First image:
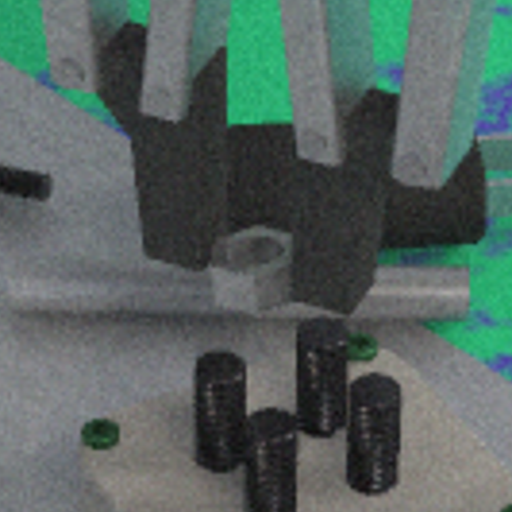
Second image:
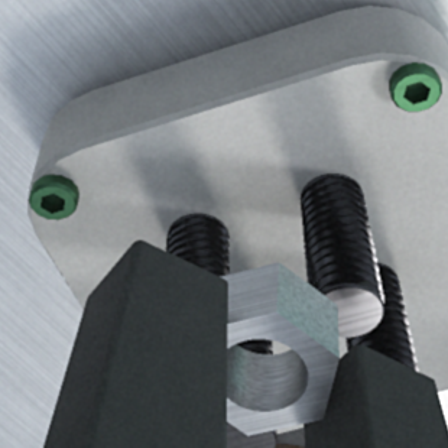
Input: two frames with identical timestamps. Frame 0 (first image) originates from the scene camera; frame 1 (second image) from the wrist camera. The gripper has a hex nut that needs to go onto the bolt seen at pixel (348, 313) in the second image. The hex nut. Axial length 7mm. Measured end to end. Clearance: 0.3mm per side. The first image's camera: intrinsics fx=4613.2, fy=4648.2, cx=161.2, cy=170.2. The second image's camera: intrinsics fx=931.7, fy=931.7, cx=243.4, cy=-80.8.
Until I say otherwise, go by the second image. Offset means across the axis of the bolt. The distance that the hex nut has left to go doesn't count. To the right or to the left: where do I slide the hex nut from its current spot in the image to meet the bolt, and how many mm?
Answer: To the right, 8.4 mm
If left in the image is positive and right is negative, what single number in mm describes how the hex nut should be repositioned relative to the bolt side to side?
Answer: -8.4 mm
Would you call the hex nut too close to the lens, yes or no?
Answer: Yes
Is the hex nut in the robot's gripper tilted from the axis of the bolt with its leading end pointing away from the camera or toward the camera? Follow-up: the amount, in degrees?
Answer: 7° away
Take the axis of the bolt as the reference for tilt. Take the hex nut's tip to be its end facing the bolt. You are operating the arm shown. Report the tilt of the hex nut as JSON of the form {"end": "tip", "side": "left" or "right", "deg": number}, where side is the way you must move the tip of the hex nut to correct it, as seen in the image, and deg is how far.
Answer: {"end": "tip", "side": "left", "deg": 4}
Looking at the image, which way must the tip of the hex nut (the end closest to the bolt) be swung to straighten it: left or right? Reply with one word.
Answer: left
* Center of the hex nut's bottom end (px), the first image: (259, 290)
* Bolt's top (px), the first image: (323, 331)
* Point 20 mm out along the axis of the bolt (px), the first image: (325, 221)
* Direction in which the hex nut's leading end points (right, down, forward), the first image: [0.10, 0.87, 0.49]
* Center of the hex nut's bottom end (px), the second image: (265, 320)
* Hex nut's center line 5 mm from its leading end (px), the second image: (262, 360)
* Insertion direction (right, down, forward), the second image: [-0.02, -0.44, 0.90]
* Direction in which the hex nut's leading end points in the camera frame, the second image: [0.07, -0.33, 0.94]
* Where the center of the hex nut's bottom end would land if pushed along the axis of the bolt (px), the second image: (263, 281)
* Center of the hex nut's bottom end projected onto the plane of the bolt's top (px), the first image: (259, 317)
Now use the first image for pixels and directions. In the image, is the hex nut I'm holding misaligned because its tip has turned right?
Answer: Yes
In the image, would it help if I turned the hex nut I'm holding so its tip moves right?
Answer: No
